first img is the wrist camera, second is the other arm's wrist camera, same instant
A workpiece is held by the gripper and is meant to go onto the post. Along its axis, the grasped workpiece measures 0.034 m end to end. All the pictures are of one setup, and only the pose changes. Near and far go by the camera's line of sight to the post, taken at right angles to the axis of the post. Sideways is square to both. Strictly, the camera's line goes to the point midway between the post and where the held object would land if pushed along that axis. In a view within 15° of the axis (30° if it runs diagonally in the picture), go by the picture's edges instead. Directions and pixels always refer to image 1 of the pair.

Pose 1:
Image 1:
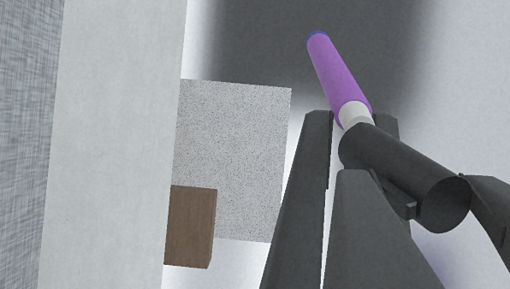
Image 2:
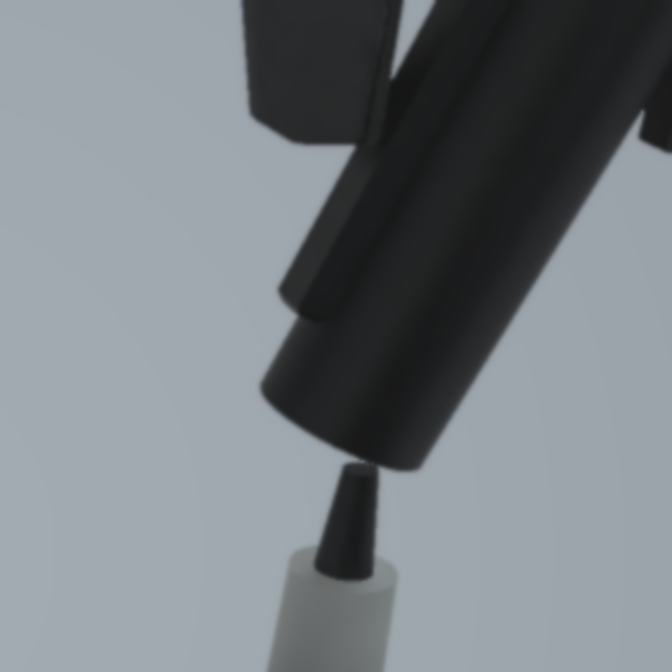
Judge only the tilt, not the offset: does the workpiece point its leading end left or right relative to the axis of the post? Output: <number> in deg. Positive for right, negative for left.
-19
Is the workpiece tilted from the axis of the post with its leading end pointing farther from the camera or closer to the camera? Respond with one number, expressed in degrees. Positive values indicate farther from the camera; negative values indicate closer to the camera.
-10
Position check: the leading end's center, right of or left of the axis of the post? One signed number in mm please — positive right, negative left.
-2
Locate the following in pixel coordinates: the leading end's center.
(359, 146)

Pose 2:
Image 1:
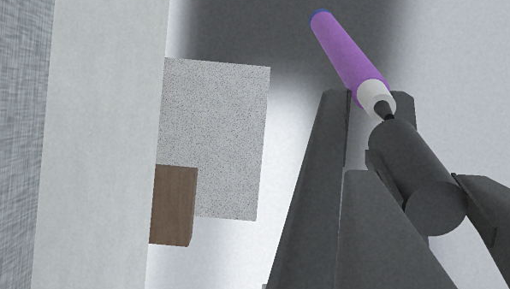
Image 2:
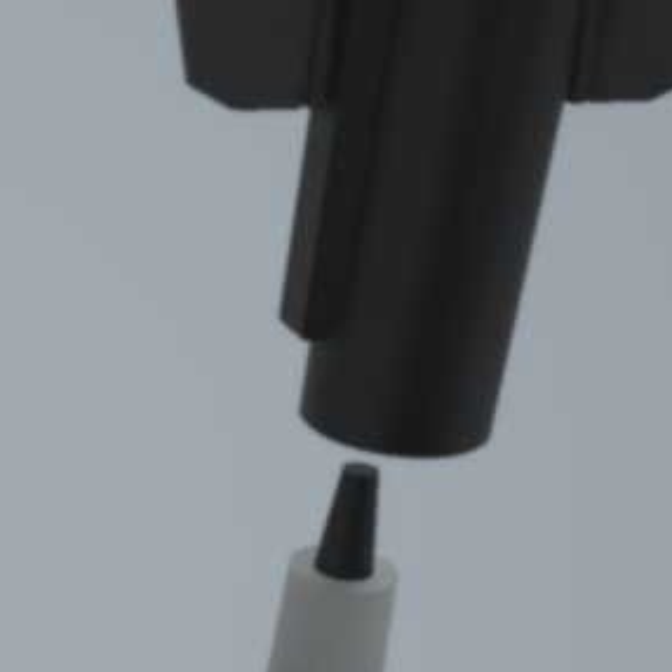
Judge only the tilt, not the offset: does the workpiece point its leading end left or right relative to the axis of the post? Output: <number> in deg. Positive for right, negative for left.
0
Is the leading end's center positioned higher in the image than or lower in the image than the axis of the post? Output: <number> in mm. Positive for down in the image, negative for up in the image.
4
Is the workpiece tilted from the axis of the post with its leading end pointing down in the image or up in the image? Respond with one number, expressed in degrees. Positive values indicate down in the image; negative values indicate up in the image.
0
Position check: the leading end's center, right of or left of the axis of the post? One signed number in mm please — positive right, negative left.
0
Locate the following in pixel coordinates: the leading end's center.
(392, 141)

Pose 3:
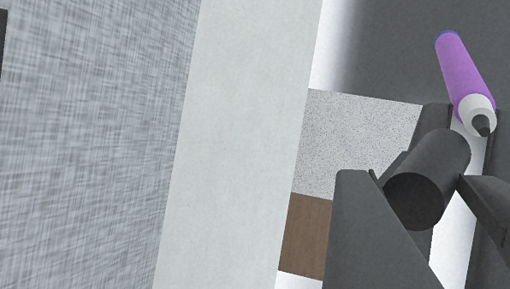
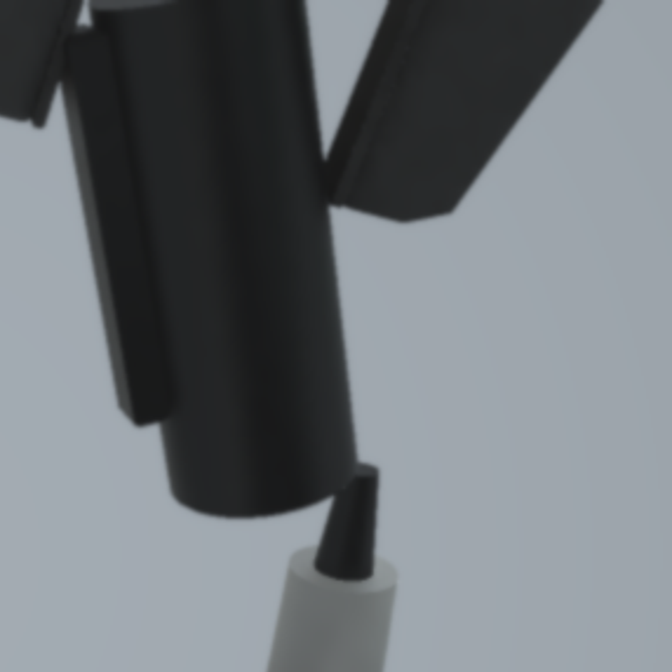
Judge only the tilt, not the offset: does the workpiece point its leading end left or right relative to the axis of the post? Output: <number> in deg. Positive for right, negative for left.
13
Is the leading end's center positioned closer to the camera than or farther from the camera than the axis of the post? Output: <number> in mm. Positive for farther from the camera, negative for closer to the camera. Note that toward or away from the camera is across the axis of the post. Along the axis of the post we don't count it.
2
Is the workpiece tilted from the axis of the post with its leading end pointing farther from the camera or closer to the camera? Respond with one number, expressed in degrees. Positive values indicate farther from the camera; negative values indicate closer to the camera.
7
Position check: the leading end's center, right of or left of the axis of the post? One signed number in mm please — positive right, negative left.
-10
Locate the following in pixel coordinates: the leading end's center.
(444, 152)

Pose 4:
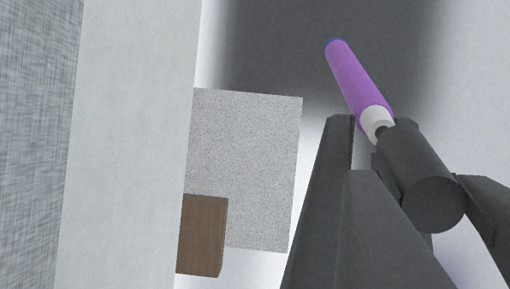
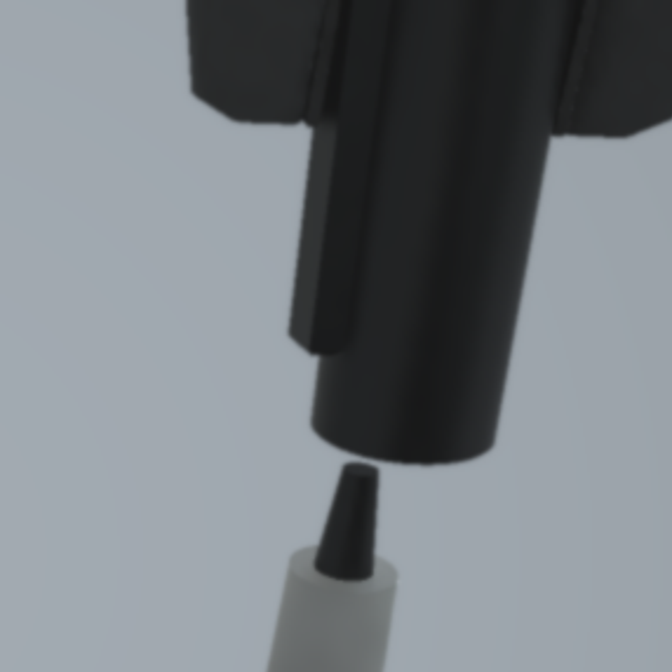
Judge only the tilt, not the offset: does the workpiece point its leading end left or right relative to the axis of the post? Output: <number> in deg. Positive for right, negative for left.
1
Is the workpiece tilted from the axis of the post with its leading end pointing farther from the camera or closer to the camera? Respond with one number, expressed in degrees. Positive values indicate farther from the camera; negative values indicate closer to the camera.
2
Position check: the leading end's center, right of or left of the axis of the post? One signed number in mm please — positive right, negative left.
2
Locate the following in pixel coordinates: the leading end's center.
(400, 147)

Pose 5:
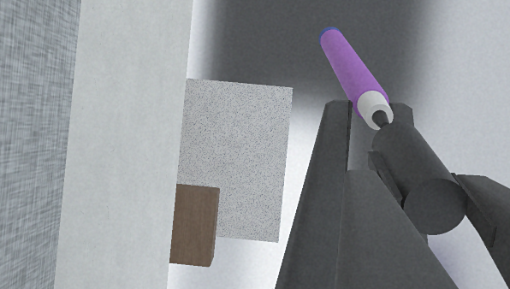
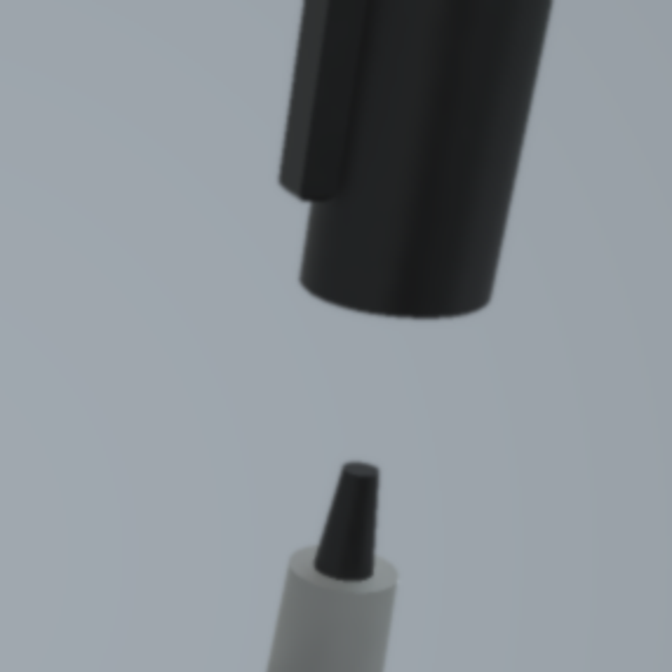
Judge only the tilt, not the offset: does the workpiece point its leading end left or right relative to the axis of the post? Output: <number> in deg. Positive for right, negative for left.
0
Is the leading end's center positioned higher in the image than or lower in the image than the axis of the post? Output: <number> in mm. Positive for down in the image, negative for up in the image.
0
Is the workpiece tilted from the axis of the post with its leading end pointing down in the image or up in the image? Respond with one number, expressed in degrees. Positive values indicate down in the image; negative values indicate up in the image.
0
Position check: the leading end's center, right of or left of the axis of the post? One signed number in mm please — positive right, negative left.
0
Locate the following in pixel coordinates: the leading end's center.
(396, 144)
